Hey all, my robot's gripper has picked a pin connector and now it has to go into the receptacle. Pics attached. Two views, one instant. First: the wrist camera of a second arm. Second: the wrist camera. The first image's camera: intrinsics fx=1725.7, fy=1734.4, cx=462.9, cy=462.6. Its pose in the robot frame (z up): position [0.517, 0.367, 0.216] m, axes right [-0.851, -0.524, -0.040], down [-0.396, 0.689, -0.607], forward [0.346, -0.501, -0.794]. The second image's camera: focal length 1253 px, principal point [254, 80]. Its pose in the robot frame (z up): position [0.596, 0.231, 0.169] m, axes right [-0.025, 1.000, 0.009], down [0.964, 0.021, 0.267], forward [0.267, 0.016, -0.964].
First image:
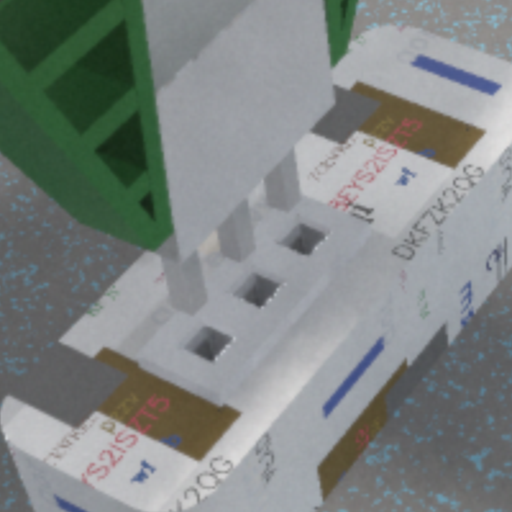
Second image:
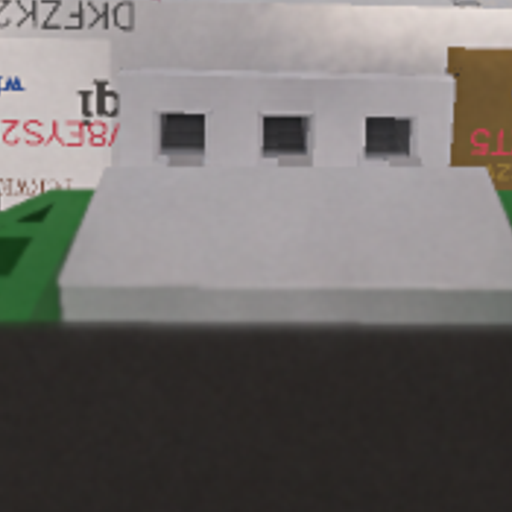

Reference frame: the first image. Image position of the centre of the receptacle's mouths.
[256, 286]
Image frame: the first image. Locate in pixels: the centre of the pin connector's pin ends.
[238, 251]
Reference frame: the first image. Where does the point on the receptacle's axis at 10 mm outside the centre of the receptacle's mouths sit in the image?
[246, 238]
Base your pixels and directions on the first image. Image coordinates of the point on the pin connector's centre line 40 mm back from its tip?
[195, 18]
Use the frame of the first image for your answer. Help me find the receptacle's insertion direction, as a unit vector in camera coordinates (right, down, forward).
[0.04, 0.61, 0.79]
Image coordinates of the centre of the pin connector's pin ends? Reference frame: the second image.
[294, 171]
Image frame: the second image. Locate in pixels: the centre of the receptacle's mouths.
[285, 138]
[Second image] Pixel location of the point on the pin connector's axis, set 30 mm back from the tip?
[294, 292]
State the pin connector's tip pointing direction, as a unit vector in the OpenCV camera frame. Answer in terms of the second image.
[0.03, -0.29, 0.96]
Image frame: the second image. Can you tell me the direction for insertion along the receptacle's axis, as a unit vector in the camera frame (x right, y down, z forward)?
[-0.01, -0.27, 0.96]
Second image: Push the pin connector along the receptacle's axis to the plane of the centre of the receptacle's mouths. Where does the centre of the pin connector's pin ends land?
[292, 149]
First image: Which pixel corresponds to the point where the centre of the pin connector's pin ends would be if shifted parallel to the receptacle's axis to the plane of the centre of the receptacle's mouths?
[245, 286]
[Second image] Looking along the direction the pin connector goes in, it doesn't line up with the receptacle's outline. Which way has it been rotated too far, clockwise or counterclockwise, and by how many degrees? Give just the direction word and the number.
counterclockwise 1.9
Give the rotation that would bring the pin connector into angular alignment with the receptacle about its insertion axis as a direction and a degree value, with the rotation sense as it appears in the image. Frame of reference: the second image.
clockwise 1.9 deg
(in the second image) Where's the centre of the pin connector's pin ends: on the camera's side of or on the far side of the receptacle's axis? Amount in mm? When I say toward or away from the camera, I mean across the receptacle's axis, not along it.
far side, 1.4 mm
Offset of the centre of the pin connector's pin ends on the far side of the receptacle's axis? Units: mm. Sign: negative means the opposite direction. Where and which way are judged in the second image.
+1.4
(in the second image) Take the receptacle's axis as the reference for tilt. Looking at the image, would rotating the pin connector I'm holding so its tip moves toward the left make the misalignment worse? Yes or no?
No
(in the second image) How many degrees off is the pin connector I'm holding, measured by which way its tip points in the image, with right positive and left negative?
2.4°
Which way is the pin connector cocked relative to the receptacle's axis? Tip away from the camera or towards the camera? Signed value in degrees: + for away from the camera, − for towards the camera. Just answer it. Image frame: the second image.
-0.9
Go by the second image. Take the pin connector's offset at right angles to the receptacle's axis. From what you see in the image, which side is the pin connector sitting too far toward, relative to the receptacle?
The right
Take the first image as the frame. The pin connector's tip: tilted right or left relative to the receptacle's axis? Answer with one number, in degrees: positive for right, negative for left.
-0.7
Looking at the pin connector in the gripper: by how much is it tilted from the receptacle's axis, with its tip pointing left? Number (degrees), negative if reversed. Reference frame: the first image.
+0.7
